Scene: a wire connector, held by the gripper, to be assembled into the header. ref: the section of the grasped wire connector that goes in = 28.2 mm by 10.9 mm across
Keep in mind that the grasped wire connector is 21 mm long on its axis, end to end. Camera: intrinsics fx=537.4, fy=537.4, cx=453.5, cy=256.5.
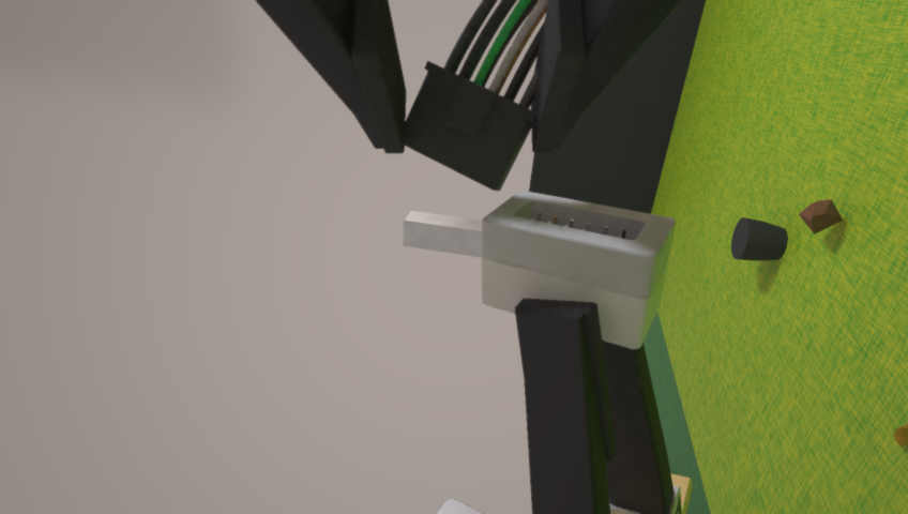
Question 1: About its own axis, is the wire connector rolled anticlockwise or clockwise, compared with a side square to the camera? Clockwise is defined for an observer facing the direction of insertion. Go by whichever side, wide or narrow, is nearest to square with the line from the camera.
Clockwise
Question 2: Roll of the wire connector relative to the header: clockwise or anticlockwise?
Anticlockwise
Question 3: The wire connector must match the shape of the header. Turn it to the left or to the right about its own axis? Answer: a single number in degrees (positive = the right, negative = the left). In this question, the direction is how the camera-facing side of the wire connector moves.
-13
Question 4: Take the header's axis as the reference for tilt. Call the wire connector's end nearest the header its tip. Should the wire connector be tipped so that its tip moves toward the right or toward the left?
Its tip should move toward the right.
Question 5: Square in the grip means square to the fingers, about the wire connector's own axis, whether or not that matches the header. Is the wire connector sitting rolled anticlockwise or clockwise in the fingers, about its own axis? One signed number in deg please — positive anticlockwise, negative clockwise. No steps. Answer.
-12
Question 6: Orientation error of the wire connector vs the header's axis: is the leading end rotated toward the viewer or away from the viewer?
Toward
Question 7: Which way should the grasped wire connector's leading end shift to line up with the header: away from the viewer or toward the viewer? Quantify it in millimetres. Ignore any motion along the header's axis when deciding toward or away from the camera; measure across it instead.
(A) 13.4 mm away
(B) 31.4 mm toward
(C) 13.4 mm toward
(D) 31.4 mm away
C
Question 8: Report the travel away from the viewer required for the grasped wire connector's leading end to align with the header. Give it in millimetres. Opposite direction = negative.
-13.4
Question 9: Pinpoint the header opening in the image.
(578, 218)
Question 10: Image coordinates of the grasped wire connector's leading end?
(449, 166)
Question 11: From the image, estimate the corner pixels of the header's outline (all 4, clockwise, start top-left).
(512, 215), (531, 200), (646, 222), (634, 241)
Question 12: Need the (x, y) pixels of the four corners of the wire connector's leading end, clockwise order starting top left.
(395, 140), (408, 144), (500, 191), (494, 191)
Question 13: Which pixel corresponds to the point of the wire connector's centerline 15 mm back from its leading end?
(474, 112)
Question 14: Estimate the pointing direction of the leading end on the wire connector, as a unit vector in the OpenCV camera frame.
[-0.44, 0.88, 0.20]
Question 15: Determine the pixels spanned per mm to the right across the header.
4.3
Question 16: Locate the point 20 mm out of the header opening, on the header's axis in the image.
(587, 134)
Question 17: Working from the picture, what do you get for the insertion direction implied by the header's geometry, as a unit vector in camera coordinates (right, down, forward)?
[0.01, 0.89, 0.46]
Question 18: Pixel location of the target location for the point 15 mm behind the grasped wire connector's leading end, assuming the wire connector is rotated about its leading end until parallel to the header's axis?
(448, 107)
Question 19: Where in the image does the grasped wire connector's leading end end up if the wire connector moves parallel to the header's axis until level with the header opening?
(449, 194)
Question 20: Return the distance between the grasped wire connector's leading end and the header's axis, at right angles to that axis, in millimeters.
34.8
